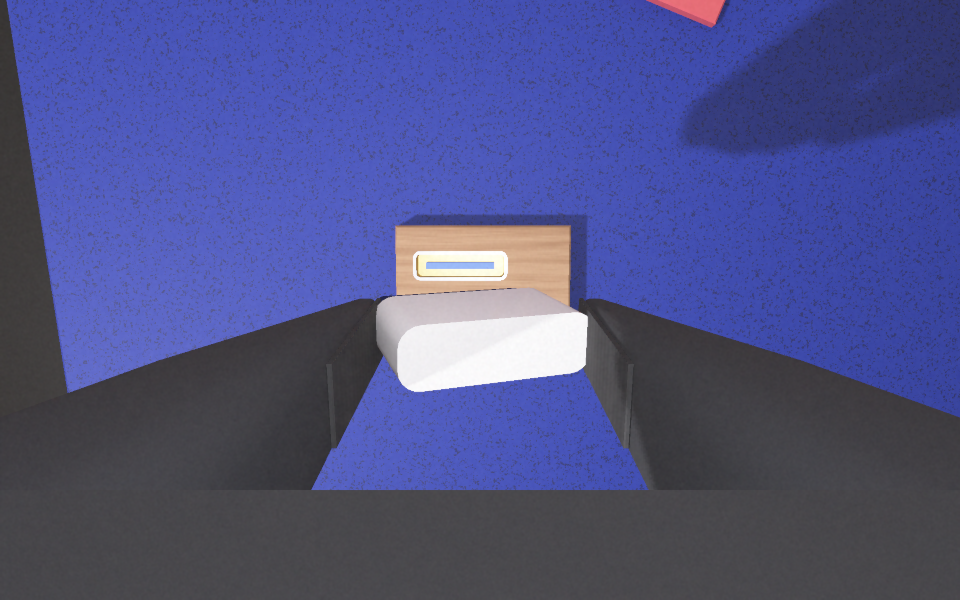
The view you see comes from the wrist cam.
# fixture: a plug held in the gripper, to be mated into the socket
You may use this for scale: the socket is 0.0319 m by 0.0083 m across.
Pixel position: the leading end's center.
(450, 309)
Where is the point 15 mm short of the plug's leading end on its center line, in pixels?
(475, 329)
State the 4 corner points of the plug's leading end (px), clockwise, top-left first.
(377, 296), (518, 287), (517, 320), (377, 332)
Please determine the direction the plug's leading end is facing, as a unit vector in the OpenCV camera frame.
[-0.36, -0.24, 0.90]
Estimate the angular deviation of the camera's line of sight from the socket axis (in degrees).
4
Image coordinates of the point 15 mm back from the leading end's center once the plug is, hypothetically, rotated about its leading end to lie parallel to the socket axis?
(447, 319)
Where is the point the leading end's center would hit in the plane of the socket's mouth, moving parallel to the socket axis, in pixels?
(463, 278)
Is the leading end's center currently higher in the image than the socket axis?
No
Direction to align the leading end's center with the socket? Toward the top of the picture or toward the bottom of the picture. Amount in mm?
4.5 mm up
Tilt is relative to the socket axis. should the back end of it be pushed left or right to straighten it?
left
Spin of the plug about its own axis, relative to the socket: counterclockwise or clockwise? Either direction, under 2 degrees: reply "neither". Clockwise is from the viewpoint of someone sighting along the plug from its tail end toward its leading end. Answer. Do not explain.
neither
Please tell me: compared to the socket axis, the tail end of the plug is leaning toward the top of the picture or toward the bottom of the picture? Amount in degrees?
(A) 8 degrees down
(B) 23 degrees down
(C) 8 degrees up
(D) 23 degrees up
A
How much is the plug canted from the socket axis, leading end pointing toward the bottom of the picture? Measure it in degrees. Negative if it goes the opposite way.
-8
